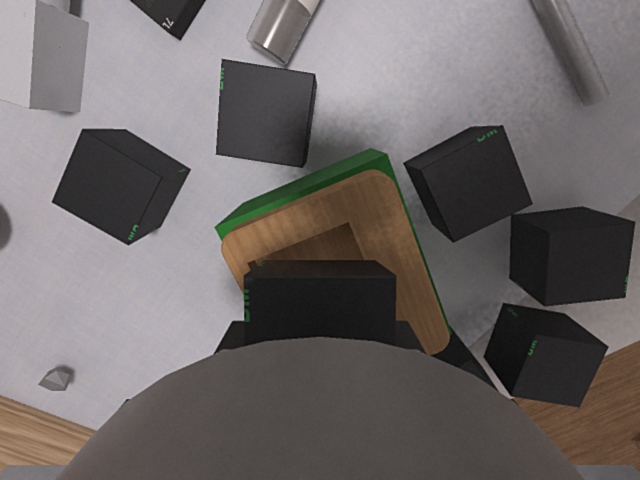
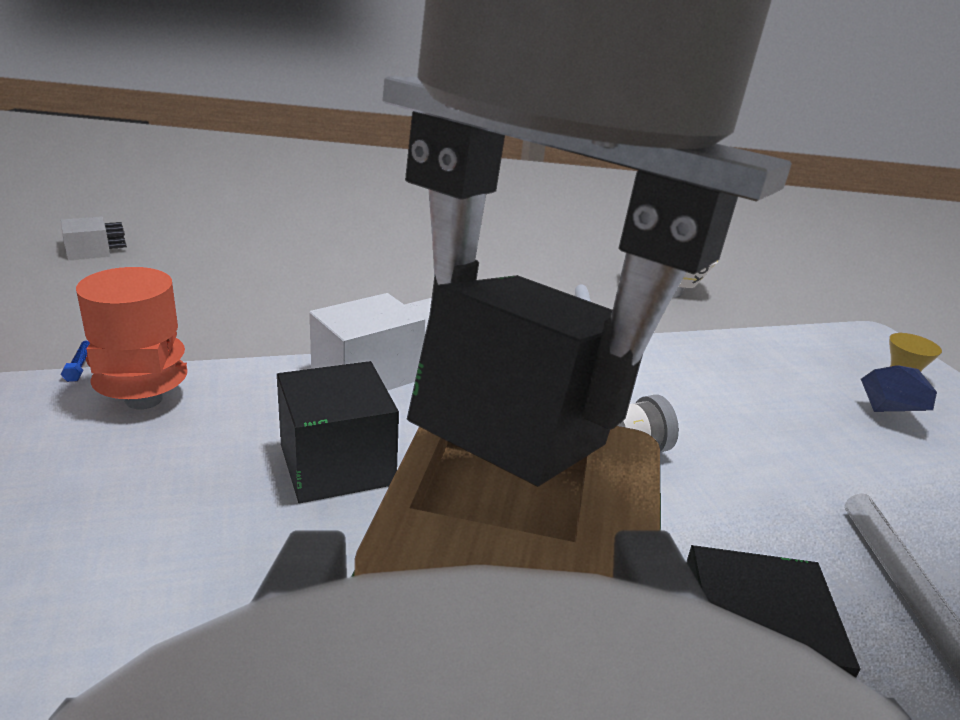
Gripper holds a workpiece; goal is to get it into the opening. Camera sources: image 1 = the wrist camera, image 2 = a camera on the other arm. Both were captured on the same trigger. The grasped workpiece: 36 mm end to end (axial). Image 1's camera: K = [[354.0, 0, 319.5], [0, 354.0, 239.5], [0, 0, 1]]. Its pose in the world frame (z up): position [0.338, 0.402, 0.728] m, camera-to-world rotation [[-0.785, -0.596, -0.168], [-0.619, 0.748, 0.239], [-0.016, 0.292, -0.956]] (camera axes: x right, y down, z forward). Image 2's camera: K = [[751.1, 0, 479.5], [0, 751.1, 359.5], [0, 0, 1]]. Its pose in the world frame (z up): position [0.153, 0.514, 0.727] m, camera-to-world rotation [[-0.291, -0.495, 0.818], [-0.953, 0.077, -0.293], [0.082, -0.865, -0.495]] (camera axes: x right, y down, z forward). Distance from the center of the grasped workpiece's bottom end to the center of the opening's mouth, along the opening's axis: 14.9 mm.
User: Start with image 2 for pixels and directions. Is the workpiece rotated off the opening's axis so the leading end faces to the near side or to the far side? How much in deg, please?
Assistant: near side, 12 deg

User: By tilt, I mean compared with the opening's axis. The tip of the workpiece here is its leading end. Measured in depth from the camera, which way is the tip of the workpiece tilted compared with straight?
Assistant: Toward the camera

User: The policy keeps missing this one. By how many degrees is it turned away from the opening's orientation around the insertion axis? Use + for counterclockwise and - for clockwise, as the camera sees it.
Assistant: -23°

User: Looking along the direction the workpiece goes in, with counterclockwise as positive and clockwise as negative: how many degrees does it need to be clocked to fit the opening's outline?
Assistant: 23°

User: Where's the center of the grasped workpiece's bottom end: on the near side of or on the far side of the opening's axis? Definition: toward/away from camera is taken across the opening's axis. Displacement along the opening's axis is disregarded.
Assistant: near side

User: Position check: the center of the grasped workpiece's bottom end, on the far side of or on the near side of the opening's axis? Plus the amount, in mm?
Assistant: near side, 2.4 mm

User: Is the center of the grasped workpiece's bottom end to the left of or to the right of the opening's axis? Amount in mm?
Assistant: left, 0.5 mm

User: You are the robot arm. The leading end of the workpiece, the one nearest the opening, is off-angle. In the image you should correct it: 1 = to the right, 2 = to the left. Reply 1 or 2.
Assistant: 1

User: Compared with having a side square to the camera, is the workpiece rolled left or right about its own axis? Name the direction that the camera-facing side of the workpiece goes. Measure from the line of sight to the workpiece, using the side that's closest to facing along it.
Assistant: left

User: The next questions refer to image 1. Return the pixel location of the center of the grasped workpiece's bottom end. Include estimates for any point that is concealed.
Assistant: [320, 313]

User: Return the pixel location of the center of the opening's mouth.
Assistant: [318, 289]

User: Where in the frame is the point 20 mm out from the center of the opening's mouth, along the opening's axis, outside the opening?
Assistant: [317, 315]

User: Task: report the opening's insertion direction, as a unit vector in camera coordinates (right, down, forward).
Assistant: [0.02, -0.29, 0.96]

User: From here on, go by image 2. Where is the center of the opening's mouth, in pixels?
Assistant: [506, 473]

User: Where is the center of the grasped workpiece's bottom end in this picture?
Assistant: [509, 434]

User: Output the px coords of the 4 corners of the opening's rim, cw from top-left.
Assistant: [449, 417], [589, 444], [575, 542], [409, 508]

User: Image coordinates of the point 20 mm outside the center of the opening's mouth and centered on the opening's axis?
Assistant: [513, 412]

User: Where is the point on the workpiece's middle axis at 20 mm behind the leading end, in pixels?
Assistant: [528, 363]

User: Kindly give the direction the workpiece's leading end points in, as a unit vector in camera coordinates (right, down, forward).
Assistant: [-0.23, 0.92, 0.31]

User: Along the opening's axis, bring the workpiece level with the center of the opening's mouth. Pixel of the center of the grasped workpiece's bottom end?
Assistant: [503, 479]

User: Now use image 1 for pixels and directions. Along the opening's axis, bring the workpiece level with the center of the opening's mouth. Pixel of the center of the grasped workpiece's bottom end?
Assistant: [320, 295]

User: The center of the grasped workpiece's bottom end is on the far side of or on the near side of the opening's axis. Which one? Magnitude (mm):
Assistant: far side, 2.3 mm

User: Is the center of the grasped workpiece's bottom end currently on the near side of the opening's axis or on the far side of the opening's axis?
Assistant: far side

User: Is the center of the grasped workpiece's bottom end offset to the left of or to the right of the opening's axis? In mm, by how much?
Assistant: right, 0.9 mm
